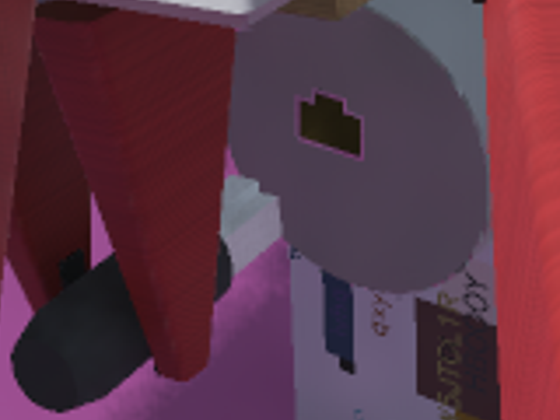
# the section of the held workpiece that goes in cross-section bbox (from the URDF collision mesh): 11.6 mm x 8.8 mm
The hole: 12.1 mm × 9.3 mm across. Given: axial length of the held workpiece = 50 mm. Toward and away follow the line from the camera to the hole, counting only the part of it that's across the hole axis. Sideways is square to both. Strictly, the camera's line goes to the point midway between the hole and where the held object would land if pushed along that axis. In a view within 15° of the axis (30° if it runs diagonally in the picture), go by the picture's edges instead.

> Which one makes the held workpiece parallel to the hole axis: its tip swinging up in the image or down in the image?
Down

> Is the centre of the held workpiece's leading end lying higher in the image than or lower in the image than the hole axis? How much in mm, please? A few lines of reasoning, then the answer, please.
Tip at (249, 208), hole at (329, 127)
Gap along the axis ≈ 23.2 mm
Pushed straight in, it lands at (334, 145)
Its miss has a component of 17.6 px down in the image
Scale that way ≈ 6.14 px/mm
Offset = 17.6 / 6.14 = 2.9 mm
=> 2.9 mm lower
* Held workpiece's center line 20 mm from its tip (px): (174, 270)
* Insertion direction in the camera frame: [0.59, -0.33, 0.73]
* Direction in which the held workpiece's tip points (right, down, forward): [0.54, -0.34, 0.77]
